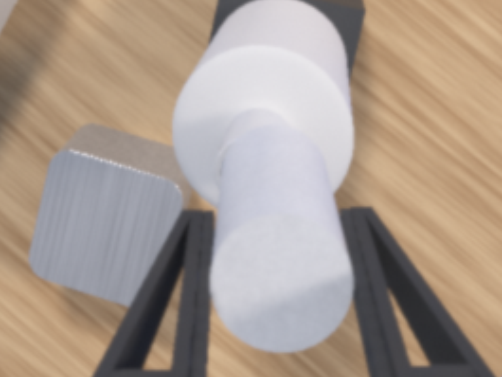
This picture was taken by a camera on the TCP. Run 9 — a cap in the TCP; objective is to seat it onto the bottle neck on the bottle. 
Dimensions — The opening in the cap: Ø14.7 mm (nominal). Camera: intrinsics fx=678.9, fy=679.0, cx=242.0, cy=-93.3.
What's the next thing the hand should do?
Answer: Tilt the cap's back end 5.7° to the left and 2.6° away from the viewer, pivoting on its leading end. Shift the cap 3.7 mm to the left and 4.7 mm away from the viewer. Then slide it straight on.

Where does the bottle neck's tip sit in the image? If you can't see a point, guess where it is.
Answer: [252, 174]

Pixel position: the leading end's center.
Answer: [274, 175]

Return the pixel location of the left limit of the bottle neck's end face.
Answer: [214, 165]

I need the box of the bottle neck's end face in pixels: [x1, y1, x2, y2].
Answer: [214, 136, 290, 211]

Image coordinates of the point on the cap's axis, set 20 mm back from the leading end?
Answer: [278, 239]

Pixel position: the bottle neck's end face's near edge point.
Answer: [259, 137]

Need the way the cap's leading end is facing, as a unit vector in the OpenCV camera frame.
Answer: [0.02, -0.05, 1.00]

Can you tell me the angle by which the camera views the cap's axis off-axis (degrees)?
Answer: 24.3°

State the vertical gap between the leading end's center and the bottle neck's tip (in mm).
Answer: 8.2 mm

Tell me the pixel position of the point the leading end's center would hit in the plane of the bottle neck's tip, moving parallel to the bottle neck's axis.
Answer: [277, 154]

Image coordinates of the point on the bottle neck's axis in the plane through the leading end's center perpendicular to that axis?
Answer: [247, 196]

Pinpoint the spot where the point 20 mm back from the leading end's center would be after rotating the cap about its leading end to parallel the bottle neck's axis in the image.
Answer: [263, 242]
